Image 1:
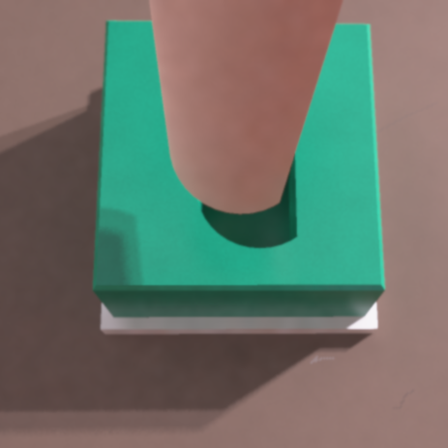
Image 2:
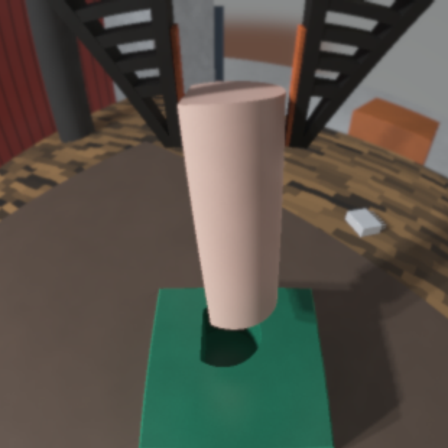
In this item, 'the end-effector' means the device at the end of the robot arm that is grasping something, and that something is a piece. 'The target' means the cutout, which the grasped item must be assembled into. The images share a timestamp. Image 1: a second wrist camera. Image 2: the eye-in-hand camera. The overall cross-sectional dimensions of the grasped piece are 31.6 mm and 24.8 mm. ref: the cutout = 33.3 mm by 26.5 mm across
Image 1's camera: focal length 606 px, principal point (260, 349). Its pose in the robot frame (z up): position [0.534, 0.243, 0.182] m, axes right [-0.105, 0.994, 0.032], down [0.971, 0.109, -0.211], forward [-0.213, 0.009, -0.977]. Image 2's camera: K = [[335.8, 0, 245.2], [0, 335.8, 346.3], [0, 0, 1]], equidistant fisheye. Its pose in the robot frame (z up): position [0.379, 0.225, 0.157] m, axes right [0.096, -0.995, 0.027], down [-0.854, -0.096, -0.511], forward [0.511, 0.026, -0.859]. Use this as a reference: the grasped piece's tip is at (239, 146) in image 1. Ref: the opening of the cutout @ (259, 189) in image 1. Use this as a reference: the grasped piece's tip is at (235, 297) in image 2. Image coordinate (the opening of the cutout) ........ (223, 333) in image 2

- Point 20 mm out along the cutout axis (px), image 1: (261, 149)
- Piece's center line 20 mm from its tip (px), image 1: (244, 99)
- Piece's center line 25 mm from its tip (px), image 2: (232, 245)
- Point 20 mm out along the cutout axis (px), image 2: (222, 305)
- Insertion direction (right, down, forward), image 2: [-0.03, 0.51, 0.86]
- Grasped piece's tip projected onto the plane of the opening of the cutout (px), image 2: (235, 330)
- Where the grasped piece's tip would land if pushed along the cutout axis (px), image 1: (239, 194)
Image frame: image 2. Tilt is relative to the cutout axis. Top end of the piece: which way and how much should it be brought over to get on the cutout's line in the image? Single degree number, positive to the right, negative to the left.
3°
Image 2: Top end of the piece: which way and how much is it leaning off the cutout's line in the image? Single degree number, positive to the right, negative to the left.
-3°
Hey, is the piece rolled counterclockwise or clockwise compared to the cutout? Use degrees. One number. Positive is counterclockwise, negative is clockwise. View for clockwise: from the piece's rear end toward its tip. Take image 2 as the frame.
0
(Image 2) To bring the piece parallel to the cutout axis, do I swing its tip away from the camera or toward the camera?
Away
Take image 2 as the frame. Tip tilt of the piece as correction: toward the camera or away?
As correction, the tip should be tilted 5° away from the camera.
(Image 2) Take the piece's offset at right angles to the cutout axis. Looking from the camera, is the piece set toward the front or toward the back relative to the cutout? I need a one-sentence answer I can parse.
It is set toward the back.
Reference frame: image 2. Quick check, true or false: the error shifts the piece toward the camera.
False
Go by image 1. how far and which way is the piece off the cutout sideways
5 mm left
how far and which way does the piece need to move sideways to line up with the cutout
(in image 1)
5 mm right
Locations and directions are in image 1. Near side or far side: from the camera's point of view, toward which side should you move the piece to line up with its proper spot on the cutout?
Far side
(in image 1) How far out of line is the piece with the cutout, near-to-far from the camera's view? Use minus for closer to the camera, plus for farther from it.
-2 mm
